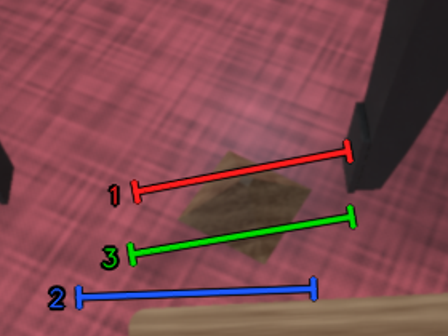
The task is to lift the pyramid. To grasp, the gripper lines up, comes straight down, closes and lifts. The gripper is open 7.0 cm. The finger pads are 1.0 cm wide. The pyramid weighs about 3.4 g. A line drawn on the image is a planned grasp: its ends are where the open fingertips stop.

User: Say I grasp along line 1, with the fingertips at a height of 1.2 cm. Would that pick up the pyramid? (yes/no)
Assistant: no
